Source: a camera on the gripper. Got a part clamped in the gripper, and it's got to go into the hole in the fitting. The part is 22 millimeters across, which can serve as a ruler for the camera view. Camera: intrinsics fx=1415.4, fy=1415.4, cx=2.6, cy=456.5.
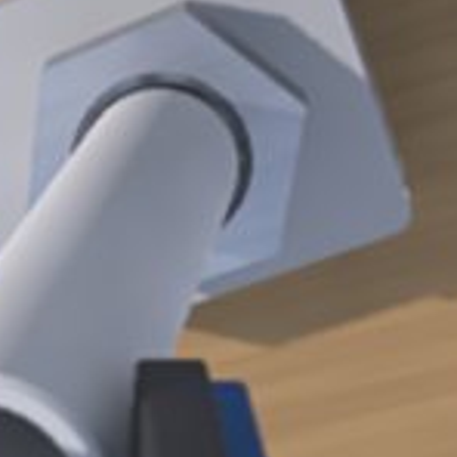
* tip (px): (160, 167)
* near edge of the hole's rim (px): (184, 87)
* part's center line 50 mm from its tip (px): (87, 299)
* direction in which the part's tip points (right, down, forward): [0.26, -0.47, 0.84]
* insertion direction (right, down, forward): [0.19, -0.48, 0.86]
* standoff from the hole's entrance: 0.9 mm
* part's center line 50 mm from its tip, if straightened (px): (118, 301)
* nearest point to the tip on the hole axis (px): (160, 165)
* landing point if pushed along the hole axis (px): (160, 165)

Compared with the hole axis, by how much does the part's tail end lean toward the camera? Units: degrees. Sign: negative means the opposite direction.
-1.0

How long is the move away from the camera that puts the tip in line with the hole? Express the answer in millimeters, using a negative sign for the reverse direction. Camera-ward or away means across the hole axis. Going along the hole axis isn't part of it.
-0.2

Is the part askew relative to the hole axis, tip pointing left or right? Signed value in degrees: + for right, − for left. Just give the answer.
3.9

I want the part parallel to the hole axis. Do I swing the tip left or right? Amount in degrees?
left, 3.9°
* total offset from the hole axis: 0.2 mm
